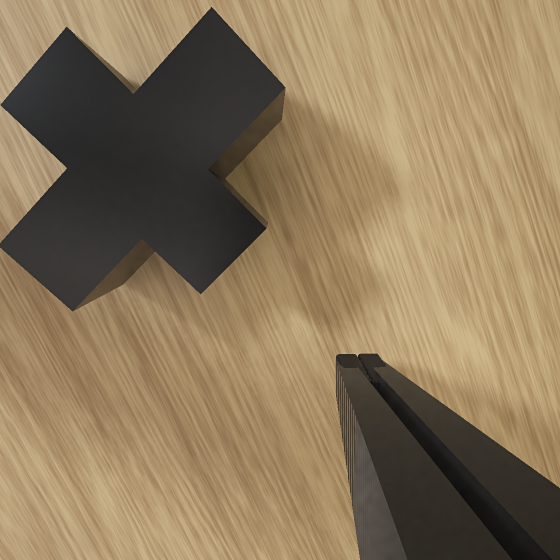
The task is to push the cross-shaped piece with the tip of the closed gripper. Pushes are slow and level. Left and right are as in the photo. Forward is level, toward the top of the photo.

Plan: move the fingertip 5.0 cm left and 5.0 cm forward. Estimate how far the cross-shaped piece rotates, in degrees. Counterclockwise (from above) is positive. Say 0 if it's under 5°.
0
